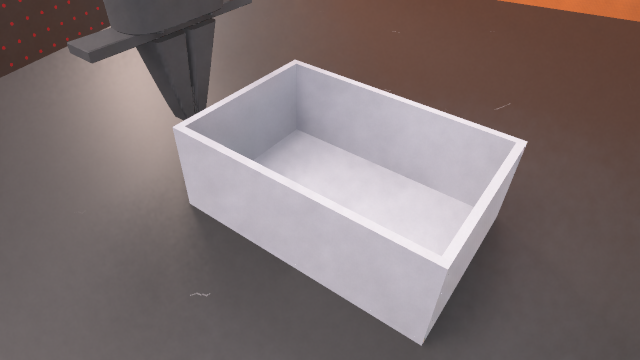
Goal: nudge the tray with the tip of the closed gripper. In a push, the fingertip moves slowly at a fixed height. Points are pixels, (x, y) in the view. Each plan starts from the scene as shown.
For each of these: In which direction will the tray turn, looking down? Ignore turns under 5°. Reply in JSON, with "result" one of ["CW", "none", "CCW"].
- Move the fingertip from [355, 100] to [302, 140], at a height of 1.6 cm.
{"result": "CCW"}
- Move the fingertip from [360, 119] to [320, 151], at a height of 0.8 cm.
{"result": "CCW"}
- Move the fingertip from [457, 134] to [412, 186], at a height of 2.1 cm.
{"result": "CW"}
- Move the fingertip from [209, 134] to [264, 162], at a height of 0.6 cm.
{"result": "none"}
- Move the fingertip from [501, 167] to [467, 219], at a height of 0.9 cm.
{"result": "CW"}
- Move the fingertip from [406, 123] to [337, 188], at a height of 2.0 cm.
{"result": "none"}
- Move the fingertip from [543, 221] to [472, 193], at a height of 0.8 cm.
{"result": "CCW"}
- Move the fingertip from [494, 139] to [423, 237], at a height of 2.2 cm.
{"result": "CW"}
